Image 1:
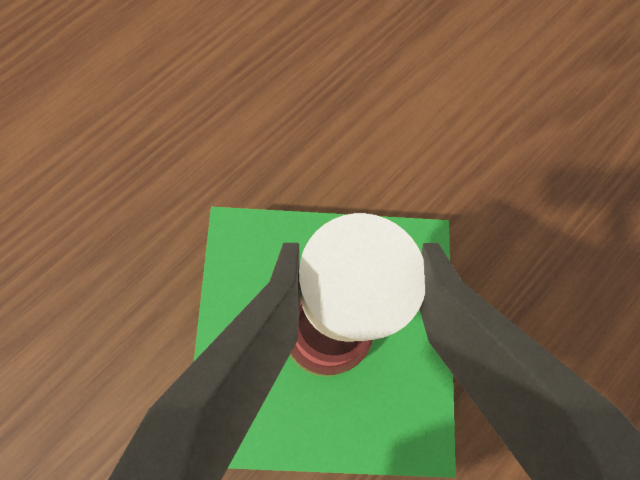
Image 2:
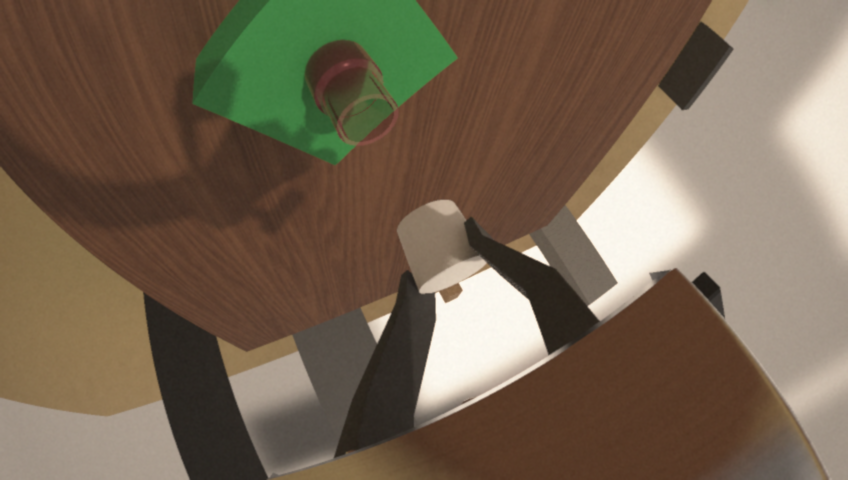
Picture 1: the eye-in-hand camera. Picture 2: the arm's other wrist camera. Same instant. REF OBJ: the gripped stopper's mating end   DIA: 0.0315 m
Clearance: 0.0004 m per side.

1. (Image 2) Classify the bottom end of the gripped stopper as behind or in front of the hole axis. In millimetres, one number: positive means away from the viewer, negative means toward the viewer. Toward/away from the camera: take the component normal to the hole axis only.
-2
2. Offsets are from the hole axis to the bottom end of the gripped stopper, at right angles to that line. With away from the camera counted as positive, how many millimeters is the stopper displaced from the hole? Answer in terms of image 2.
-2 mm
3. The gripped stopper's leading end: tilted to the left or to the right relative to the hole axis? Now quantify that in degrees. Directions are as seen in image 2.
right, 3 degrees
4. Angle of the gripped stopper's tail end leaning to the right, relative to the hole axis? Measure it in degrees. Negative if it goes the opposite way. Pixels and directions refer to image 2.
-3
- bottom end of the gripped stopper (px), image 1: (347, 294)
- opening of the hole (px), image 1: (333, 318)
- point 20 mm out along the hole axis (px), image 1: (337, 312)
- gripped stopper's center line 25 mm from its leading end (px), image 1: (360, 277)
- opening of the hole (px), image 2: (368, 121)
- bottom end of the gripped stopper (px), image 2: (426, 219)
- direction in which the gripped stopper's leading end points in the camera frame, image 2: [-0.41, -0.84, 0.35]
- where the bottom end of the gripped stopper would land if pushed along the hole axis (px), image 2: (367, 118)
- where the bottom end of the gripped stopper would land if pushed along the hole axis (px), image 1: (331, 323)
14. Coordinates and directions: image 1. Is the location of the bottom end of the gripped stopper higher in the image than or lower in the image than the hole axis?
lower
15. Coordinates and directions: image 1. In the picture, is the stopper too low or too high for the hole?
It's too low in the picture.
